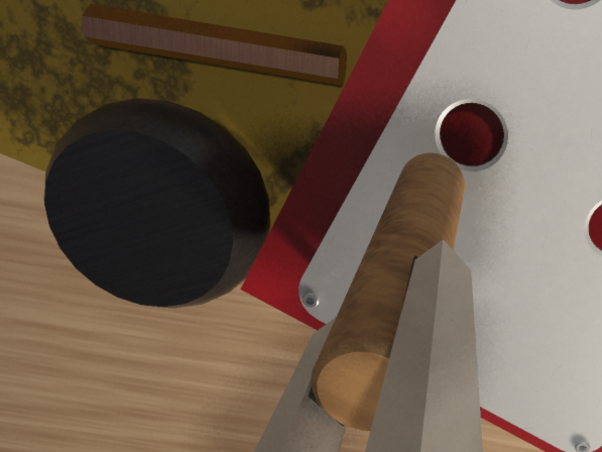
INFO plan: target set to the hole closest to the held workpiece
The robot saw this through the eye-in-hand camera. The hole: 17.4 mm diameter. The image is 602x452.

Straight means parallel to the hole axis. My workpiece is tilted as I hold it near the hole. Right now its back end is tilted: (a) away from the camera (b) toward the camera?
a

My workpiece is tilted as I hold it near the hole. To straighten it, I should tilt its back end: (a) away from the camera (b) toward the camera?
b

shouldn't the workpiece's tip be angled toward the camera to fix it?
no

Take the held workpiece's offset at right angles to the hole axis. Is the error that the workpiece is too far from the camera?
Yes

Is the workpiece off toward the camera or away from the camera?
away from the camera

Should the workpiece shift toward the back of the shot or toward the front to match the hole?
Toward the front

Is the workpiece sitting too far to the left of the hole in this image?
Yes

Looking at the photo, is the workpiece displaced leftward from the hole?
Yes
